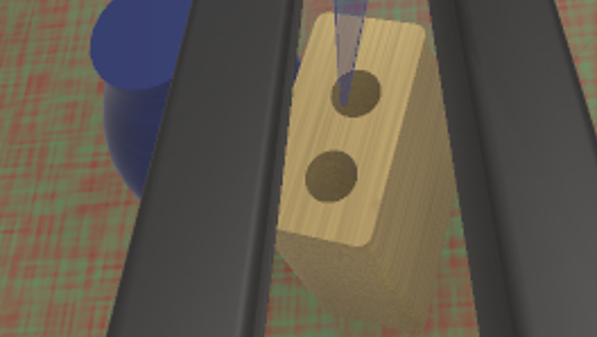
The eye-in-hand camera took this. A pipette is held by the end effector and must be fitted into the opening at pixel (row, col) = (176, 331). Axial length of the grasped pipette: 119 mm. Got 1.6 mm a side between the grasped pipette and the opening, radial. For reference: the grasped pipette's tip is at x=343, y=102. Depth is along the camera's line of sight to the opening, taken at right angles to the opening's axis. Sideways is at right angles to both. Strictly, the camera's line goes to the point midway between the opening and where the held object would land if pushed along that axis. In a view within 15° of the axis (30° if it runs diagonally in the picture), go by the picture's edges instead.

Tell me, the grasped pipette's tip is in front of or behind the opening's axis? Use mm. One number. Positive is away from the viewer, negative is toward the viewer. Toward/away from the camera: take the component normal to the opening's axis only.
6.3

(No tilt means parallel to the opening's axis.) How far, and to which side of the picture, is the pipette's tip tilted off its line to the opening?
14° to the left

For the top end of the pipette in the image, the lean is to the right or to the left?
right

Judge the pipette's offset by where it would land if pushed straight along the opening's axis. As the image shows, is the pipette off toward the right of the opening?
Yes

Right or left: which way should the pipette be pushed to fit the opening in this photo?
It should be pushed to the left.

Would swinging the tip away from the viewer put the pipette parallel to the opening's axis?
no

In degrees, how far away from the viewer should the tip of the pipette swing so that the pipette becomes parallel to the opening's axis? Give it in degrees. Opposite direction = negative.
-8
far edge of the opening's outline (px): x=319, y=154
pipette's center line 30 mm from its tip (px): x=349, y=17
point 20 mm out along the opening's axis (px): x=302, y=129
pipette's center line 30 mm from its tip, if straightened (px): x=299, y=20
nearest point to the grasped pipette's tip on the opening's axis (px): x=317, y=154
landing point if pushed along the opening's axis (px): x=355, y=125
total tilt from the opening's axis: 16 degrees
